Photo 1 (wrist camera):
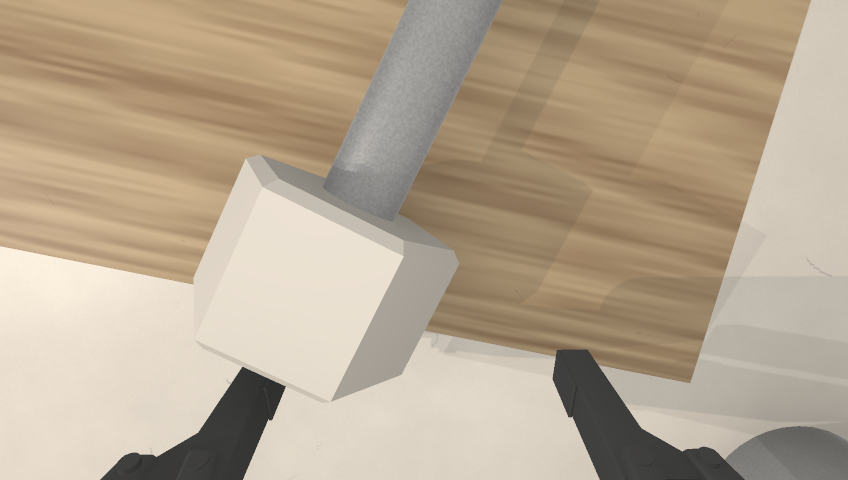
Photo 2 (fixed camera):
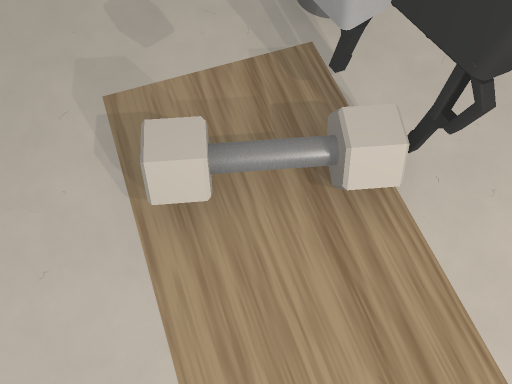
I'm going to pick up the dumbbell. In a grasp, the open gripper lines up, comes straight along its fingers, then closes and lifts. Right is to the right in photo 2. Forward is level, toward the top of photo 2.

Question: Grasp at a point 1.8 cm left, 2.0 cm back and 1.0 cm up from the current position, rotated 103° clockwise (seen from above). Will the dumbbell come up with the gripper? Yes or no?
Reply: No
